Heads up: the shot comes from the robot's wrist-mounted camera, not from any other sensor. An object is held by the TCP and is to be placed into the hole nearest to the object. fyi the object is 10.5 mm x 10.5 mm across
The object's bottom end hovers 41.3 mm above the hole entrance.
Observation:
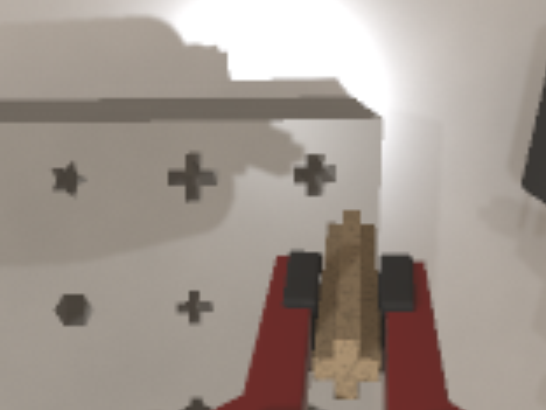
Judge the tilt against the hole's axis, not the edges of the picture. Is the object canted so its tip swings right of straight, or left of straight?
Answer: Right
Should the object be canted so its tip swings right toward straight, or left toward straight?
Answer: Left
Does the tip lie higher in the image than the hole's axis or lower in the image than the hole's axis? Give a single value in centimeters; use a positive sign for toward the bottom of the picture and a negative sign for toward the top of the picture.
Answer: 0.23
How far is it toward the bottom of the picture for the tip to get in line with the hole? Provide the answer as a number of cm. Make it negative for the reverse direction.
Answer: -0.23
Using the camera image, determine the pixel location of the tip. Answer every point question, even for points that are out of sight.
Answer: (351, 231)
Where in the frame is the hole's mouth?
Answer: (315, 174)
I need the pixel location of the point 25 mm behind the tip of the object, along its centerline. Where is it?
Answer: (350, 271)
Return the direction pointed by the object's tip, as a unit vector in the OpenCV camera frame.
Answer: [0.01, -0.12, 0.99]
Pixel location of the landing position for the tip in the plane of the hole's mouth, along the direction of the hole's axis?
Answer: (312, 183)
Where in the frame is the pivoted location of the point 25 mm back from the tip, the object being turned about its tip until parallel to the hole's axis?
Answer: (381, 269)
